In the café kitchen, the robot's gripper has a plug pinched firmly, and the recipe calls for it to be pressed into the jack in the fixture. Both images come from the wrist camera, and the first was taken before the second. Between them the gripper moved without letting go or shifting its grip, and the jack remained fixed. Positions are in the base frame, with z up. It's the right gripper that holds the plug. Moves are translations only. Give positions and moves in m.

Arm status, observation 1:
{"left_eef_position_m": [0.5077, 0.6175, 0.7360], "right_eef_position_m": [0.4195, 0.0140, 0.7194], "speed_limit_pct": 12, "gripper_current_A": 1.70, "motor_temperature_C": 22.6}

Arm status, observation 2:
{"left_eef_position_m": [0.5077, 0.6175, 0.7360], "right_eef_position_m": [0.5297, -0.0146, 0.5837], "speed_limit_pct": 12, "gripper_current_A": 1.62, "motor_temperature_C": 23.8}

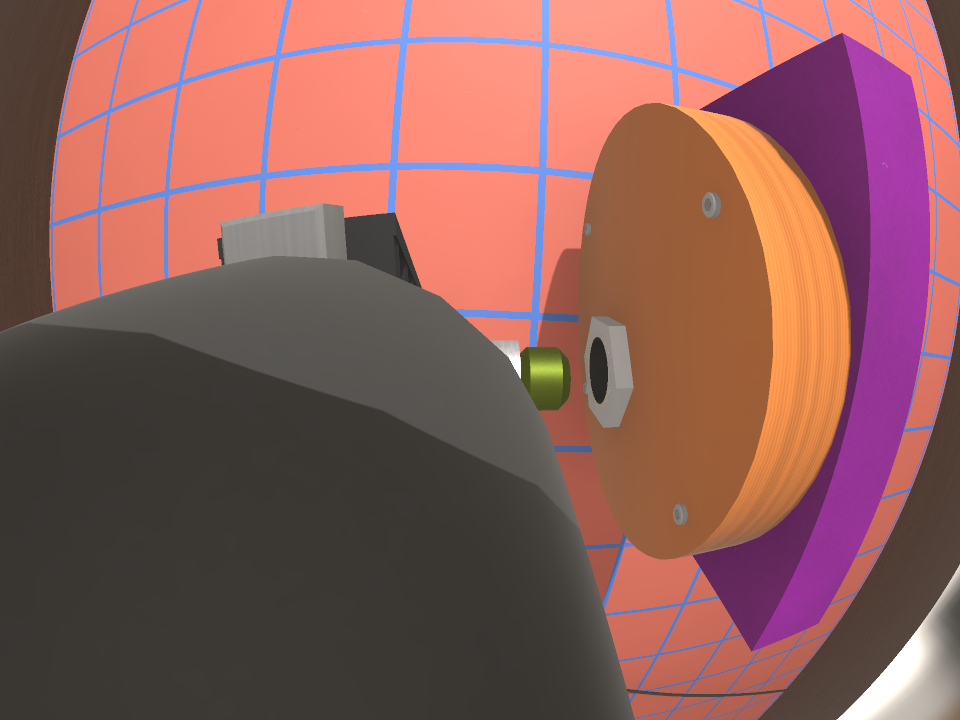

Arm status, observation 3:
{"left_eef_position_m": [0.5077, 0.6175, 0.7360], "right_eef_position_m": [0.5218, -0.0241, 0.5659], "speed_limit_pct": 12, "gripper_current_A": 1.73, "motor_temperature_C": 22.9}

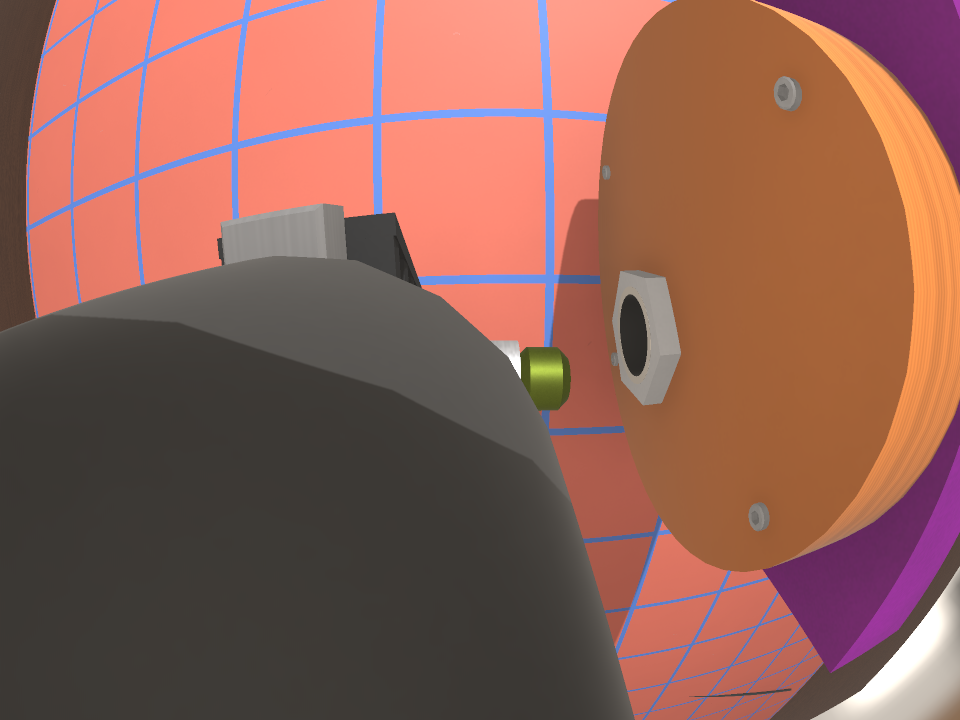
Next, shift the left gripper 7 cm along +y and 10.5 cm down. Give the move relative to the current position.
[0.0000, 0.0700, -0.1050]
